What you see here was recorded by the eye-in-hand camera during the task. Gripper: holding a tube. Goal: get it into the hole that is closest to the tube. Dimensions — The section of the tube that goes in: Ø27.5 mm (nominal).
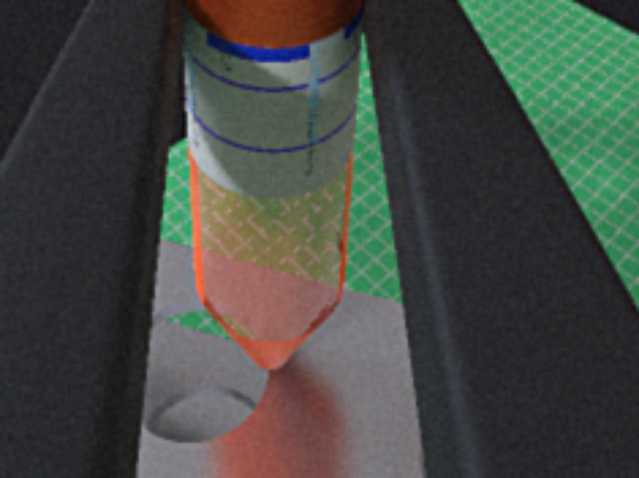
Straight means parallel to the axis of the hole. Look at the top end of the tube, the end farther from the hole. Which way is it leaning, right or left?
Right
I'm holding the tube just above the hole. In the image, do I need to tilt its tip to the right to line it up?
Yes
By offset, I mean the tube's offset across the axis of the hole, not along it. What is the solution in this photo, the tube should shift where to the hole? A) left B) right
A
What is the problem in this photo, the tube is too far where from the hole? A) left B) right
B
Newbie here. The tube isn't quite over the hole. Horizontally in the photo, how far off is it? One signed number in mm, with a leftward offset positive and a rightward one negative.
-14.8 mm
